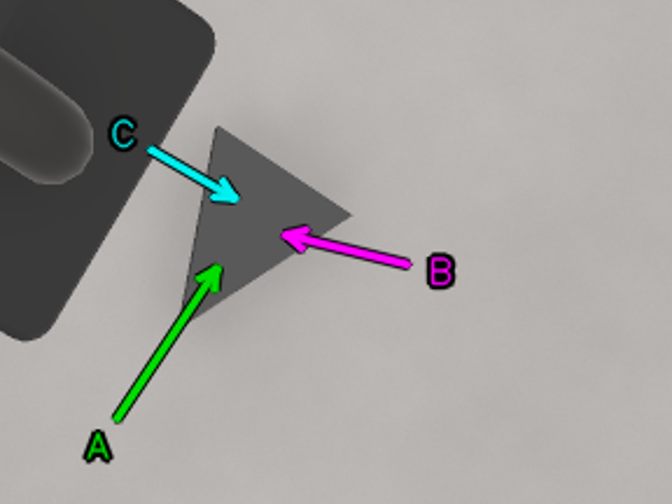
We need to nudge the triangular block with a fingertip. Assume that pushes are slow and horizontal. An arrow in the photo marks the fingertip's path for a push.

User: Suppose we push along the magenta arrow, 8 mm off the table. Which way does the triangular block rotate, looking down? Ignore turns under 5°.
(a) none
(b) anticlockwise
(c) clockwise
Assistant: b
